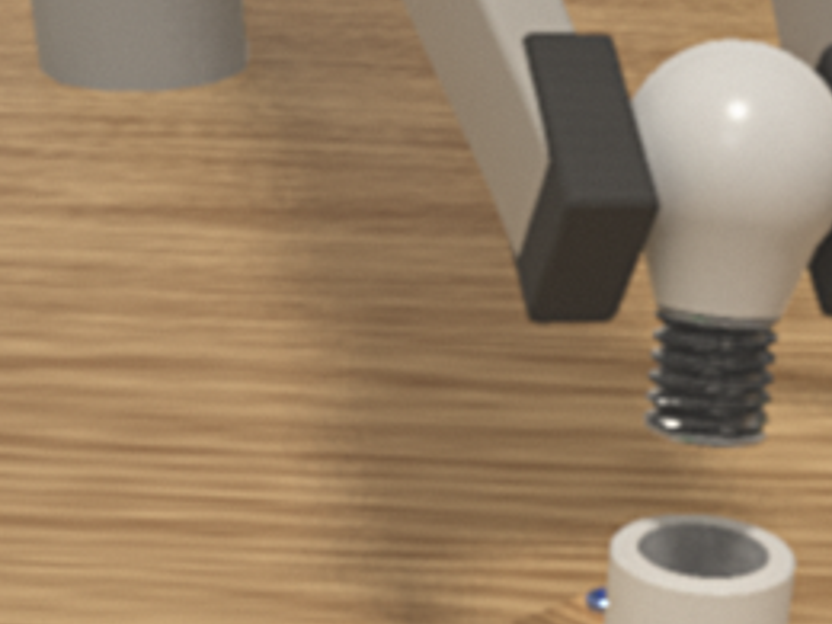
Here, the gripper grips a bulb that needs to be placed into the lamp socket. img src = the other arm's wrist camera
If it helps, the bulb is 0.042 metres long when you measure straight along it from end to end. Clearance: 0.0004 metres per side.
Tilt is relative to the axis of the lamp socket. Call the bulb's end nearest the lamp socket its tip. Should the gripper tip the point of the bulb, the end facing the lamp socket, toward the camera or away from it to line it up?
Away from it
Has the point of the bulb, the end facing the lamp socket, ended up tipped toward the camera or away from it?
Toward the camera
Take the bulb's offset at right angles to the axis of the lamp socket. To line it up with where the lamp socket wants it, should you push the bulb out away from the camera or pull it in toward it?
Pull in
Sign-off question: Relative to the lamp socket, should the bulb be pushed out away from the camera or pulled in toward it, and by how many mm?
In toward the camera, 3.0 mm
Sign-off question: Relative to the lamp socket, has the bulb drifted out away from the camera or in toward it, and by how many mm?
Out away from the camera, 3.0 mm
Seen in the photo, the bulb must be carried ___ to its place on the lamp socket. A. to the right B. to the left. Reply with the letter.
A
